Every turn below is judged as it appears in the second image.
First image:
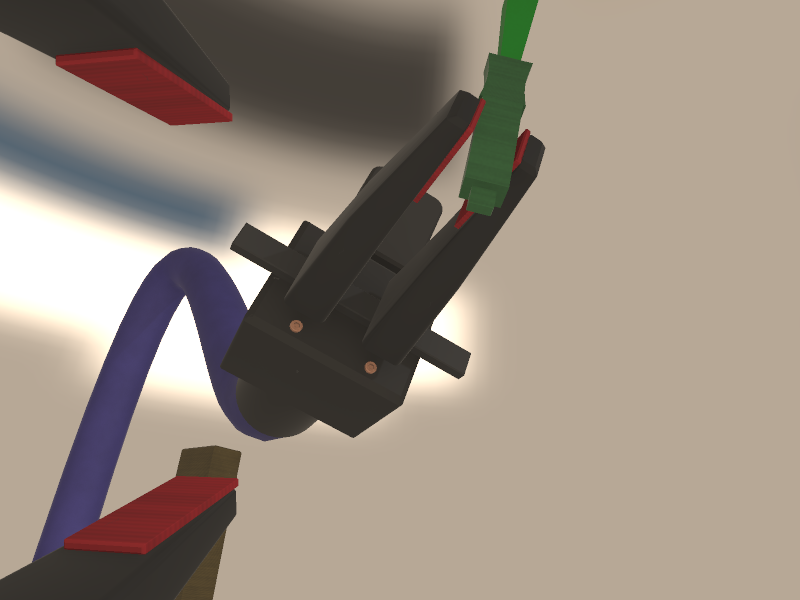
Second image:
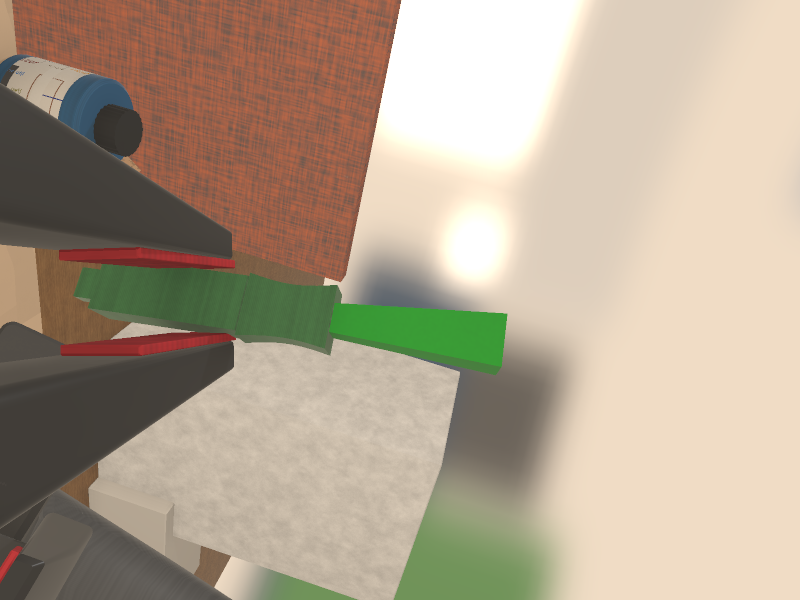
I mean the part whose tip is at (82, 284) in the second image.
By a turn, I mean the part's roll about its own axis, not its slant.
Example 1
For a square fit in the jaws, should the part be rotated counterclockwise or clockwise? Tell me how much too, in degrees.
counterclockwise, 17.4°

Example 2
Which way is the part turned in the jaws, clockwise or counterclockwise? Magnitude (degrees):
clockwise, 17.4°
